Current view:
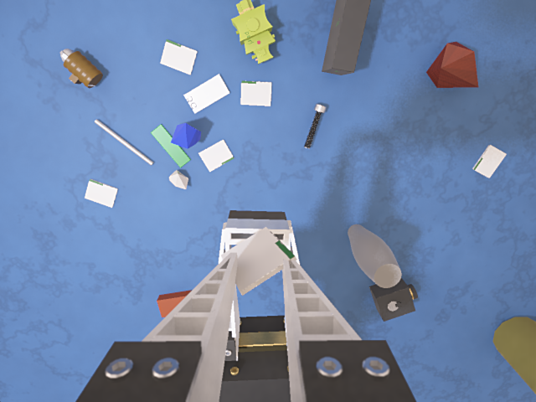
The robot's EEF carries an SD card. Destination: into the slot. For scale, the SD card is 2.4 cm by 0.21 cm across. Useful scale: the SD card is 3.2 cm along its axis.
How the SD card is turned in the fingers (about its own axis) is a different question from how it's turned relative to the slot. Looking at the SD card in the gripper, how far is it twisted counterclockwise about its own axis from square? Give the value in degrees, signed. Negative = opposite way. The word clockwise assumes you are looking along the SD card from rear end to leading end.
26

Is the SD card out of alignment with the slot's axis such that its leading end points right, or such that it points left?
left

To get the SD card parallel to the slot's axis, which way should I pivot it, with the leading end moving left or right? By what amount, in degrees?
right, 18 deg

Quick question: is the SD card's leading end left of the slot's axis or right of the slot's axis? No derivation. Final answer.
left

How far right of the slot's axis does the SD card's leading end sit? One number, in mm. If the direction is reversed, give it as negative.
-6

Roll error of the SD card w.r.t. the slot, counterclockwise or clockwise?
counterclockwise
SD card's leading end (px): [244, 242]
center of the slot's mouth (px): [257, 237]
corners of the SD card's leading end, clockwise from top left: [220, 255], [265, 226], [267, 230], [222, 258]
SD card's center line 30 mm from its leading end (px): [267, 273]
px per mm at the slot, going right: 2.1
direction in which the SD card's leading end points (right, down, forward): [-0.35, -0.27, 0.90]
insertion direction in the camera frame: [-0.04, -0.27, 0.96]
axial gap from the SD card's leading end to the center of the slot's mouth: 7 mm
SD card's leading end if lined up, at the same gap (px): [257, 242]
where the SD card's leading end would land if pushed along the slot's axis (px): [244, 236]
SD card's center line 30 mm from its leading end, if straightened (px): [241, 274]
